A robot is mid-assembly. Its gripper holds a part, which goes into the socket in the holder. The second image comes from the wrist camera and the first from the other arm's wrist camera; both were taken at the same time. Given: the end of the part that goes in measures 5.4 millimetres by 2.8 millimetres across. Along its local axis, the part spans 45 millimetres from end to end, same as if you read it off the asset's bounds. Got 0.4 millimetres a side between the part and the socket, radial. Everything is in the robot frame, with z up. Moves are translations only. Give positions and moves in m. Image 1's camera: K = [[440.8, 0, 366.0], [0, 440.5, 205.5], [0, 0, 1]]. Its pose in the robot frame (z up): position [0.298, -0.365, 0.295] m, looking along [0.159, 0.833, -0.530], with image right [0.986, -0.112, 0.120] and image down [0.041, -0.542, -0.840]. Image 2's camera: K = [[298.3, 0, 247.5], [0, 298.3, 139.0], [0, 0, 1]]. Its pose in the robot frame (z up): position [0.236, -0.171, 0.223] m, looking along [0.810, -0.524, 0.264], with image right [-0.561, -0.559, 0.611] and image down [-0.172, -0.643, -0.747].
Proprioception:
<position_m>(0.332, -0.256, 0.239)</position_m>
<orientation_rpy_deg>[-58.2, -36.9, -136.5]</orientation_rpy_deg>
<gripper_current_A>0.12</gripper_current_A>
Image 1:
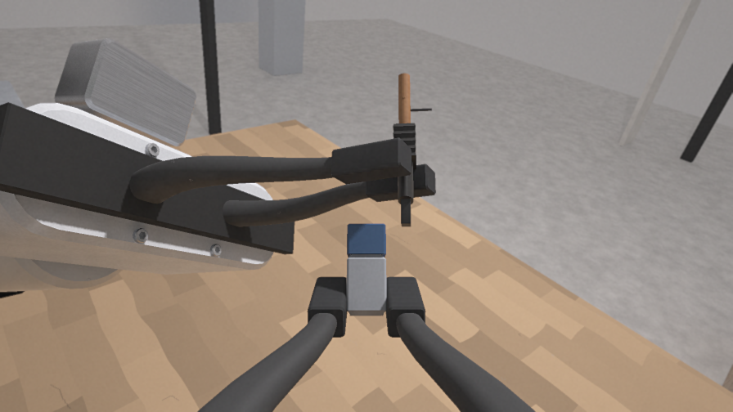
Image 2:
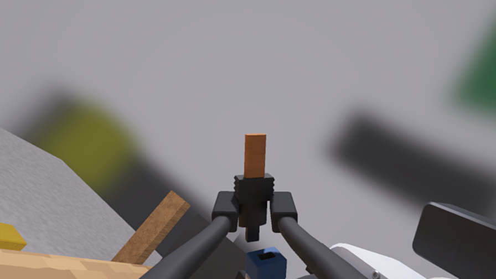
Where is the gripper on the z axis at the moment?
0.239 m

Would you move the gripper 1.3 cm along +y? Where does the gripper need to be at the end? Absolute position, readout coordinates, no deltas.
(0.332, -0.243, 0.239)
